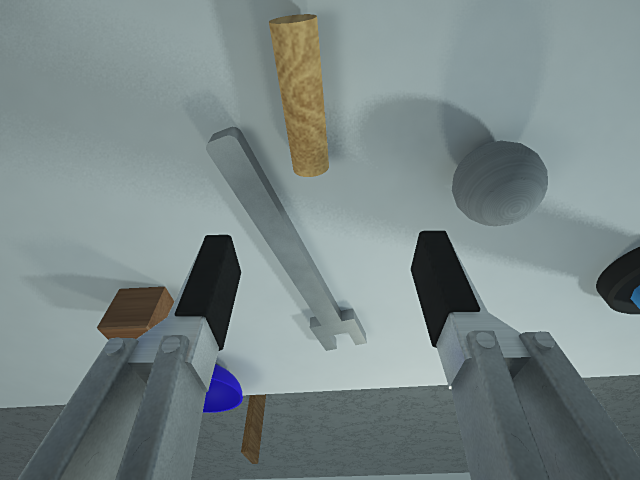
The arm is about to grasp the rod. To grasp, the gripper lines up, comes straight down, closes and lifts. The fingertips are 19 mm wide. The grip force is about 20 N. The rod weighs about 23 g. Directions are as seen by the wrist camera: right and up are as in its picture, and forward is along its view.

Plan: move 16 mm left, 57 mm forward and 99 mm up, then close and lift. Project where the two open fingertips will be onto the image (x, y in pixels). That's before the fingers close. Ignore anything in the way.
(235, 75) and (357, 72)

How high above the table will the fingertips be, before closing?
7 mm

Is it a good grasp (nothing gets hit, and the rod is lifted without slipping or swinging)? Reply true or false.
true

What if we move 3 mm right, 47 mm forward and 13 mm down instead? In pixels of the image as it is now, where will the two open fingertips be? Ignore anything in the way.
(265, 275) and (394, 273)

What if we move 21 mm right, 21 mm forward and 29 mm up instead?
(294, 188) and (446, 185)
